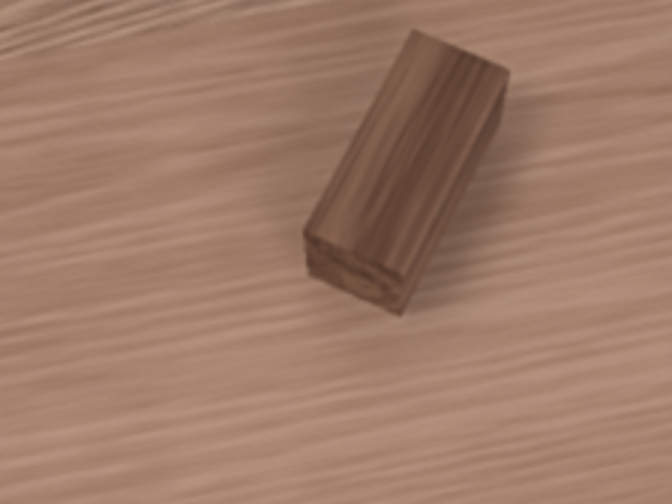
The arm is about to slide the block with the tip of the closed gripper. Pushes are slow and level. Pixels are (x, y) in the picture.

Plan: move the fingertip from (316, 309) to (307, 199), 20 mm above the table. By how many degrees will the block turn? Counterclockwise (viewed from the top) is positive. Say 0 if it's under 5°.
-19
